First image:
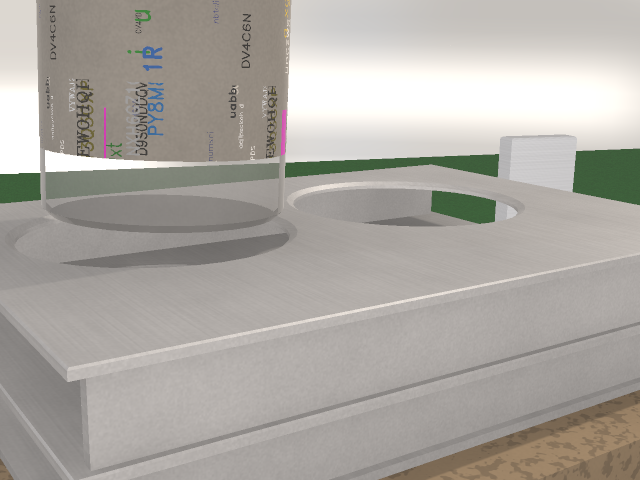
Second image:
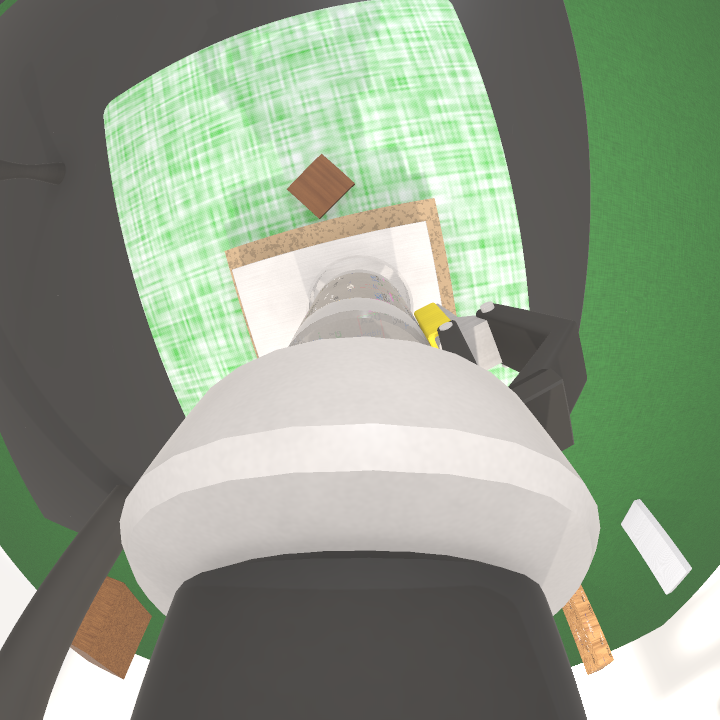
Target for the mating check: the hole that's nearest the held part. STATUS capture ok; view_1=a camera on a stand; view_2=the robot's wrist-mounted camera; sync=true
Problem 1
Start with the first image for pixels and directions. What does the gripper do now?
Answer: It's lined up and straight, so guide it straight in.
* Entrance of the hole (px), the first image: (155, 230)
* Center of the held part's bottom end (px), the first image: (165, 211)
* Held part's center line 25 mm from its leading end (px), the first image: (165, 113)
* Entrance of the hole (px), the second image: (359, 309)
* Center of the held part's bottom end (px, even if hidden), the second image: (359, 314)
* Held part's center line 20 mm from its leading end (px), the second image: (359, 323)
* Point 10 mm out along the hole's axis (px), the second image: (359, 312)
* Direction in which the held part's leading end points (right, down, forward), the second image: [0.01, -0.39, 0.92]
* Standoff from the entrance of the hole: 5 mm
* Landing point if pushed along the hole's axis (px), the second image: (359, 313)
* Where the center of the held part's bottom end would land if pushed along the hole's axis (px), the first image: (165, 229)
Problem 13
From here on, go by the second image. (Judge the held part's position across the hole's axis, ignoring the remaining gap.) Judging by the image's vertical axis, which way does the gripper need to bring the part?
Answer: Up
